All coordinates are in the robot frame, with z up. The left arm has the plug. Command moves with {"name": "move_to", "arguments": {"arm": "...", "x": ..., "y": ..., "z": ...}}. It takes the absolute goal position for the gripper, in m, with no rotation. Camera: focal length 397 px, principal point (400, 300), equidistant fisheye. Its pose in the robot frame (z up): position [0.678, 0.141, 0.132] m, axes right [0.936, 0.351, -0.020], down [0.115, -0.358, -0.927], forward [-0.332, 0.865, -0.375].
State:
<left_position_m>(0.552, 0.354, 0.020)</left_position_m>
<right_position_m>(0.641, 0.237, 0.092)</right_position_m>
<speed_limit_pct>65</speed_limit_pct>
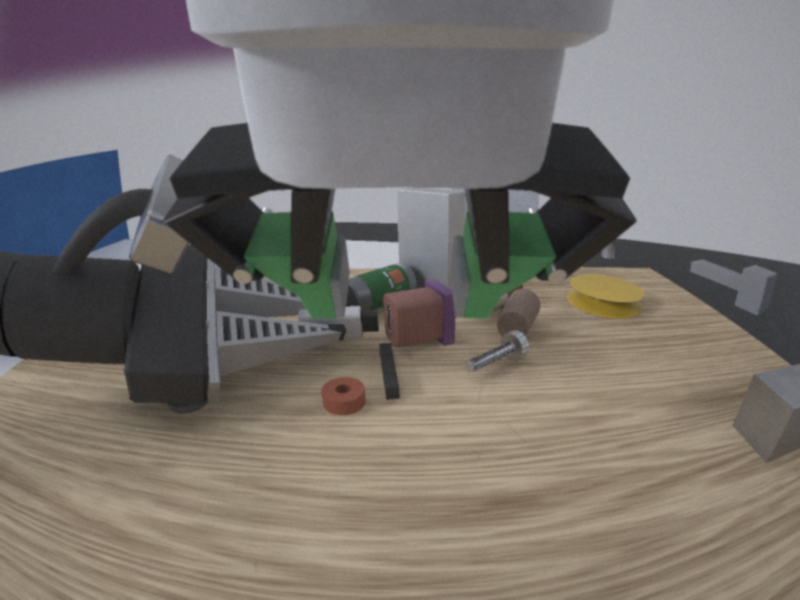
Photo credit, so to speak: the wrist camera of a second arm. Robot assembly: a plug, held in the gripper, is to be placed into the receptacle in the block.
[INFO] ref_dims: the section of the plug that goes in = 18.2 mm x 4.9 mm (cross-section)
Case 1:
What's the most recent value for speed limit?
65%
